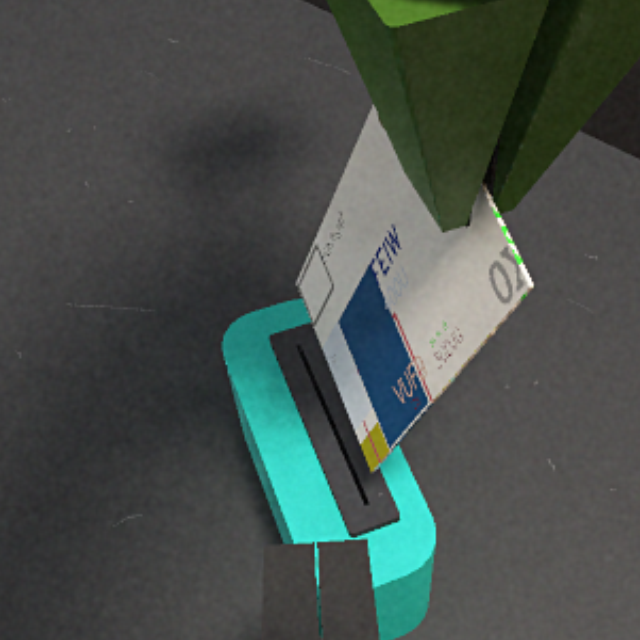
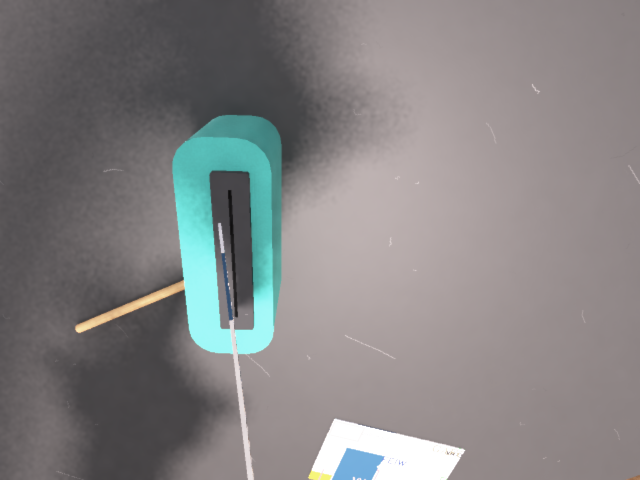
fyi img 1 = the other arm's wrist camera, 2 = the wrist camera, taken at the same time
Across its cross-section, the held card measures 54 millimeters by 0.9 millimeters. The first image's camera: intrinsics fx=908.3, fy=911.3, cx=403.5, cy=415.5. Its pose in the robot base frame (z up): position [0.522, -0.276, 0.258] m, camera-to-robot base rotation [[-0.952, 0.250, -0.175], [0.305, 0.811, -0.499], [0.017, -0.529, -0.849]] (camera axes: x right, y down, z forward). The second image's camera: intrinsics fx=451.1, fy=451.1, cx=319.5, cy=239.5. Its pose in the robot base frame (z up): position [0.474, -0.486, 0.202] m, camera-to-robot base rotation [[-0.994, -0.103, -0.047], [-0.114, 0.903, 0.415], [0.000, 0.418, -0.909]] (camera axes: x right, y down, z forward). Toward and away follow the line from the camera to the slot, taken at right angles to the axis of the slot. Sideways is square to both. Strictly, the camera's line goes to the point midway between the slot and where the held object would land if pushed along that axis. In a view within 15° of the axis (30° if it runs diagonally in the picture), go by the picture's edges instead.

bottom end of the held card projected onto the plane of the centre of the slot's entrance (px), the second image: (238, 258)
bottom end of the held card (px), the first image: (334, 374)

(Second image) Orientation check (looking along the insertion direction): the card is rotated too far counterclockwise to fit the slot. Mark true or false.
True
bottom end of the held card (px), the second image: (227, 287)
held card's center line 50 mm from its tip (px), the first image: (398, 266)
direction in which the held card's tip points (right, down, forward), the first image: [-0.33, 0.40, 0.85]
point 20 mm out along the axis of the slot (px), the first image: (326, 378)
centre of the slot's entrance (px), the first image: (330, 420)
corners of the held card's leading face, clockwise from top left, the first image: (297, 288), (301, 287), (372, 466), (369, 467)

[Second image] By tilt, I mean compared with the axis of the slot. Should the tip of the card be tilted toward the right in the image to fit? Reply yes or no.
yes

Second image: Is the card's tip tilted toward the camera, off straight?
Yes.

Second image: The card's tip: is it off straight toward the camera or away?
Toward, by 7°.
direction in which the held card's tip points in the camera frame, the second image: [-0.24, -0.60, 0.76]
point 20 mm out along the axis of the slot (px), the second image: (223, 284)
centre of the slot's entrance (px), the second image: (233, 257)

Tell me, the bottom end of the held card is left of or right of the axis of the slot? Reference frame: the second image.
right

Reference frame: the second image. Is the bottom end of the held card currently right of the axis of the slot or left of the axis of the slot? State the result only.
right
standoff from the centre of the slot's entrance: 21 mm
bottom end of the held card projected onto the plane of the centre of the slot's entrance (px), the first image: (337, 419)
